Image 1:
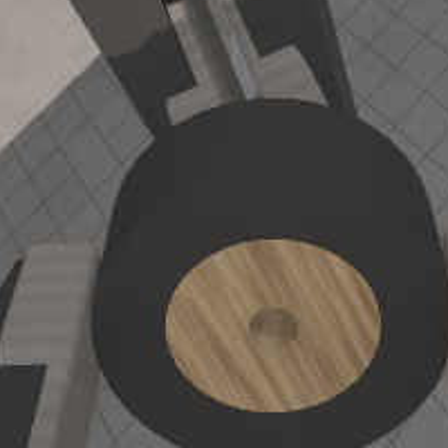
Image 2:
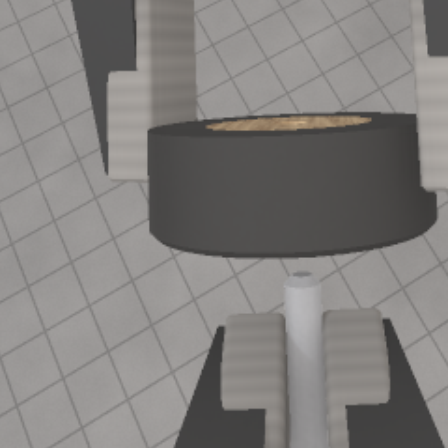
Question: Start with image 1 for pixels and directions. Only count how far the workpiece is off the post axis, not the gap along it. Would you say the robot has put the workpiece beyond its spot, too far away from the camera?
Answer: No
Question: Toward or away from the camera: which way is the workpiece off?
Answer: Toward the camera
